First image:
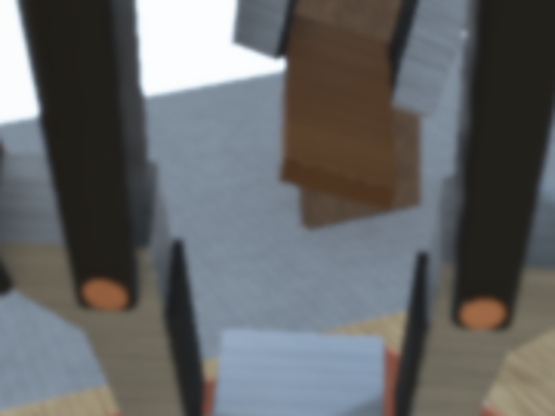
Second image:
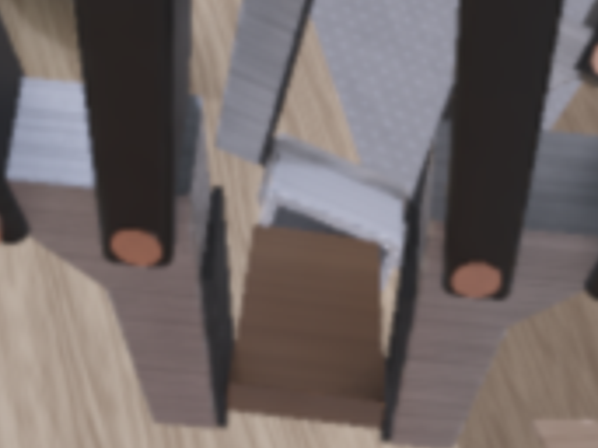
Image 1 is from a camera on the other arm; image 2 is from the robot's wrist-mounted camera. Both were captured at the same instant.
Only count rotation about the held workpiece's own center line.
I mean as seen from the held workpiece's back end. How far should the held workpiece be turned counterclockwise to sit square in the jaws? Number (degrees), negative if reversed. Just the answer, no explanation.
+2.9
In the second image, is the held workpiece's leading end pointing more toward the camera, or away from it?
Away
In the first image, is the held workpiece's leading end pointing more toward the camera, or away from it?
Toward
